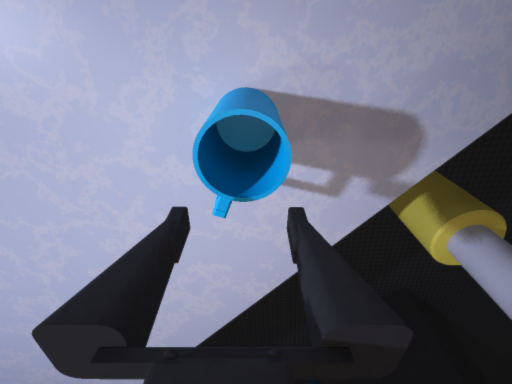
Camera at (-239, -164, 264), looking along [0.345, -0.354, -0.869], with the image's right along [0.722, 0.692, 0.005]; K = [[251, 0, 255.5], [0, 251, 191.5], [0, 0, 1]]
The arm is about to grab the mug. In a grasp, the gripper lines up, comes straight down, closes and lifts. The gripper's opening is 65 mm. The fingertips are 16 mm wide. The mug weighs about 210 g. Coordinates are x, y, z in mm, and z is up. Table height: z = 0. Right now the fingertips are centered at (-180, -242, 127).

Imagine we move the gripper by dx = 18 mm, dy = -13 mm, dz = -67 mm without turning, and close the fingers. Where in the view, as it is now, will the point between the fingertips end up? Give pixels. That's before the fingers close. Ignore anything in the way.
(247, 194)

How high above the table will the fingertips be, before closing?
60 mm

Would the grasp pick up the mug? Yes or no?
Yes
